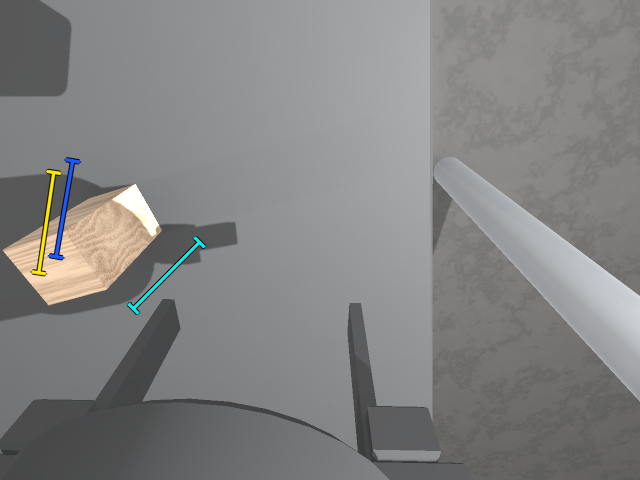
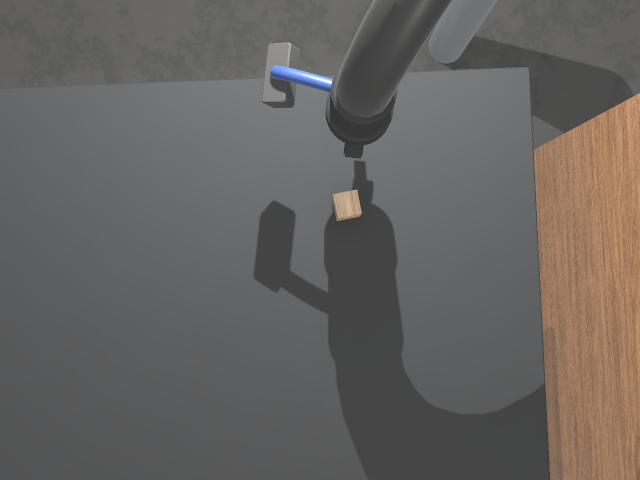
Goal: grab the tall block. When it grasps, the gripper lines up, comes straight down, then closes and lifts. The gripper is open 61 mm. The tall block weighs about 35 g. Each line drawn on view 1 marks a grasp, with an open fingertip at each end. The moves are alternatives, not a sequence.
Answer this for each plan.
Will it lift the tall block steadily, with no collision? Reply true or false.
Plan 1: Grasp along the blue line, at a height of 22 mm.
false
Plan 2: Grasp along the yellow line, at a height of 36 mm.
false
